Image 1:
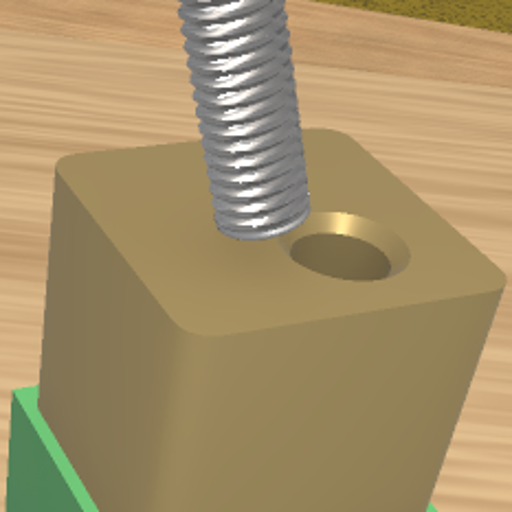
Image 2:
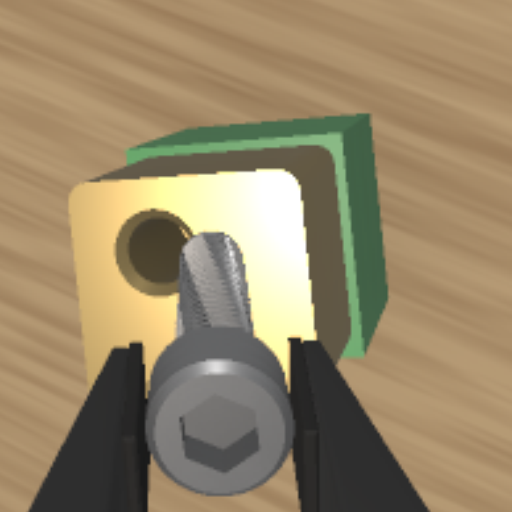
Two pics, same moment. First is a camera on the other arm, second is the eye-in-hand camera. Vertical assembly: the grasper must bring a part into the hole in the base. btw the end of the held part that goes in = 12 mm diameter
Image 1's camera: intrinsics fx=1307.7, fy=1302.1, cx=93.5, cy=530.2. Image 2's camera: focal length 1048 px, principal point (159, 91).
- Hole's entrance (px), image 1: (343, 245)
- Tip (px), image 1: (263, 217)
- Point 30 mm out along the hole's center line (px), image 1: (402, 8)
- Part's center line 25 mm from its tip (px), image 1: (232, 13)
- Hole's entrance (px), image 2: (156, 253)
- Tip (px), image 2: (211, 260)
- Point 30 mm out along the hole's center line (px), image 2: (98, 292)
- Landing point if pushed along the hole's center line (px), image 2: (218, 254)
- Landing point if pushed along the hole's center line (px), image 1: (256, 254)
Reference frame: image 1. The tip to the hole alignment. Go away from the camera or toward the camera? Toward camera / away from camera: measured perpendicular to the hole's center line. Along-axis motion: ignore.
Away
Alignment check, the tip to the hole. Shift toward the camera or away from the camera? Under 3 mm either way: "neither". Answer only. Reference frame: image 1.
Away
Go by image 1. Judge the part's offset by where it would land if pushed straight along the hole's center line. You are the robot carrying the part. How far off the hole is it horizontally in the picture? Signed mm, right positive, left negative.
-10.4 mm
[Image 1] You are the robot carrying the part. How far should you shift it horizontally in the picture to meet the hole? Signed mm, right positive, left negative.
+10.4 mm
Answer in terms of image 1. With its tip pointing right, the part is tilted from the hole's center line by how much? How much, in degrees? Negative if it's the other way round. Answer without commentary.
18
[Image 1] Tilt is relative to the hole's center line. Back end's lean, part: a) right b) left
b
